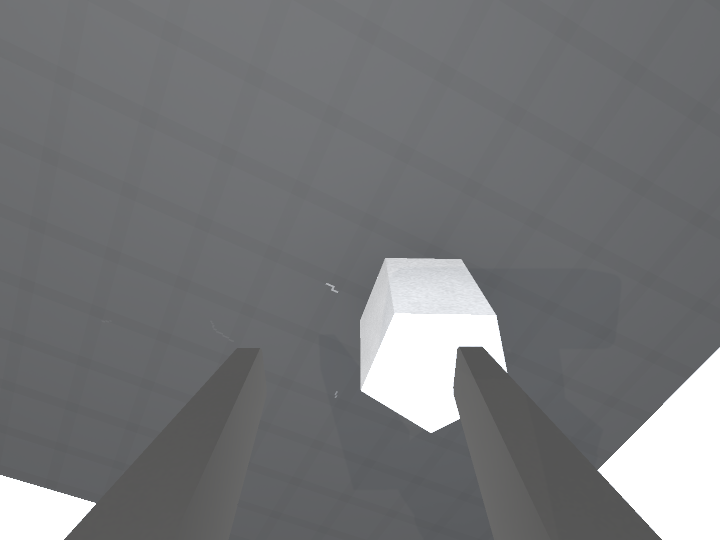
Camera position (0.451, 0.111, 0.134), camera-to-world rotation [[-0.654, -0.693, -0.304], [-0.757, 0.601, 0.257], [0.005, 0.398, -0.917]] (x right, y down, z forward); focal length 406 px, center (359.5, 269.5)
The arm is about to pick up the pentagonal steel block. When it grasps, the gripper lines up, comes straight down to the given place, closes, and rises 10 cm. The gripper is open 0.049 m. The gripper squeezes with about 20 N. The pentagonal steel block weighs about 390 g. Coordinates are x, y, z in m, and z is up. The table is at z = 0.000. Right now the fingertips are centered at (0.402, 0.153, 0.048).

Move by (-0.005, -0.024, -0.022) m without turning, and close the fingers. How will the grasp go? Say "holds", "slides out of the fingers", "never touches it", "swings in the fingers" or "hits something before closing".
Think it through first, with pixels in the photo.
Open fingertips: (347, 289) and (513, 288)
Their height above the table: 0.026 m
Way in: clear.
The fingers overlap it by 0.014 m from their tips.
Width at the pads: 0.031 m
Once gripped, the pads press on it about 20° from head-on.
Weight: about 390 g
Center of mass: (427, 333), 0.017 m horizontally from the middle of where it's gripped
The pads can hold that.
Answer: holds

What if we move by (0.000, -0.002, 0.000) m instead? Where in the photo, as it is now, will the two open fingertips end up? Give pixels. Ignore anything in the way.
(269, 365) and (461, 364)

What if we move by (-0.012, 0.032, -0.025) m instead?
(240, 395) and (384, 394)
